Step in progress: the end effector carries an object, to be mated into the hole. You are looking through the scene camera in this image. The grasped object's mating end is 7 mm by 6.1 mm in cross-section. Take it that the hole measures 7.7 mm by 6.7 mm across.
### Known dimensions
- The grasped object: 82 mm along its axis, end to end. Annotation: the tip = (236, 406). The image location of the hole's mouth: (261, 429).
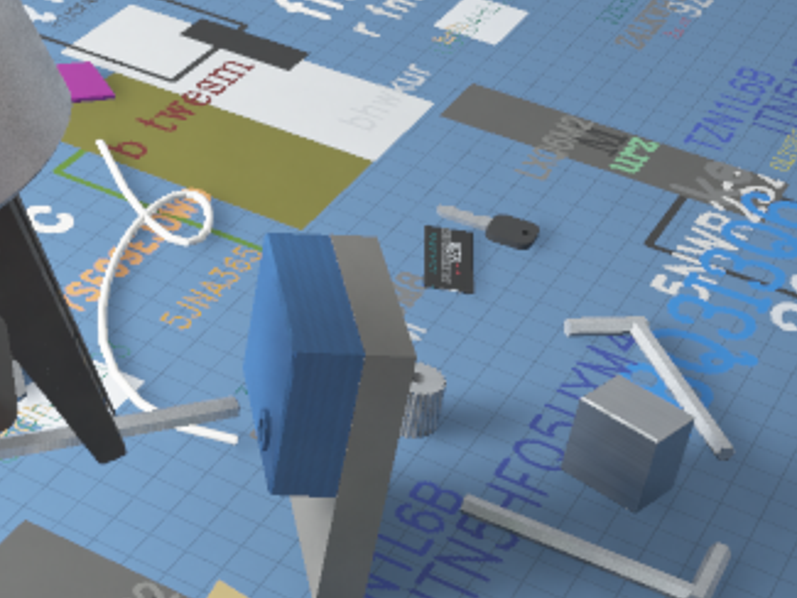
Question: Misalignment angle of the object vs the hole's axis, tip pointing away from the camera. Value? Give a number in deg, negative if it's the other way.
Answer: 12

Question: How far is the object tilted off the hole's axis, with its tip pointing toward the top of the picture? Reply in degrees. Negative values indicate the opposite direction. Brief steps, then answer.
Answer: Tip at (236, 406)
50 mm back along its center line: (79, 434)
If it were straight, that would be at (70, 399)
The difference has a component of 34.6 px toward the bottom of the picture
At about 3.37 px/mm, that's 34.6 / 3.37 = 10.3 mm
Its back end leans asin(10.3 / 50) = 12° that way, so its tip points toward the top of the picture
Final answer: 12

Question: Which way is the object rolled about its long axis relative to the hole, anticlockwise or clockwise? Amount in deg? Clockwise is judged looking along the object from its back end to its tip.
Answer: Unclear from this view: somewhere between 17° clockwise and 32° anticlockwise. I'd look again from closer, or from another side.

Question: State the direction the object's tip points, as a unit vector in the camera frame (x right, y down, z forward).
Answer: [0.96, -0.15, 0.23]

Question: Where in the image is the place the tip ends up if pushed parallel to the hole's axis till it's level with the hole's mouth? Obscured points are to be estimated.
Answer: (267, 407)

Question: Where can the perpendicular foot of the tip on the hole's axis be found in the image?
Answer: (230, 427)
